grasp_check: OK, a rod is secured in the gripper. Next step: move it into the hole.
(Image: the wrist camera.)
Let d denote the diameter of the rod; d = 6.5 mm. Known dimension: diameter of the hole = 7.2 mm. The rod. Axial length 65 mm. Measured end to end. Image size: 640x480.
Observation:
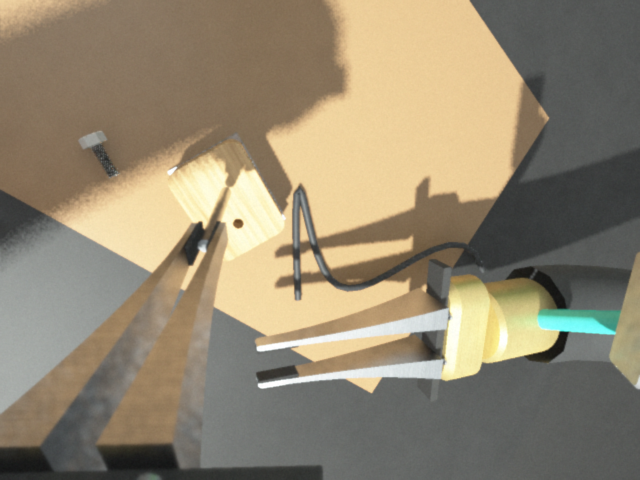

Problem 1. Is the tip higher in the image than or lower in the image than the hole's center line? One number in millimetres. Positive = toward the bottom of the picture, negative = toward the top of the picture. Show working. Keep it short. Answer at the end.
Tip at (226, 192), hole at (238, 223)
Gap along the axis ≈ 10.5 mm
Pushed straight in, it lands at (226, 188)
Its miss has a component of 35.5 px toward the top of the picture
Scale that way ≈ 1.52 px/mm
Offset = 35.5 / 1.52 = 23.4 mm
=> -23.4
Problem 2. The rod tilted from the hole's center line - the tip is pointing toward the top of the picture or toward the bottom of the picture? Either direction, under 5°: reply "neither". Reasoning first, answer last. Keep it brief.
Tip at (226, 192)
50 mm back along its center line: (211, 230)
If it were straight, that would be at (223, 213)
The difference has a component of 16.8 px toward the bottom of the picture
At about 1.97 px/mm, that's 16.8 / 1.97 = 8.5 mm
Its back end leans asin(8.5 / 50) = 10° that way, so its tip points toward the top of the picture
=> up
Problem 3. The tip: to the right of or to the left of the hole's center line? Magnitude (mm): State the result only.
left, 5.8 mm
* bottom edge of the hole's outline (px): (238, 228)
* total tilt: 13°
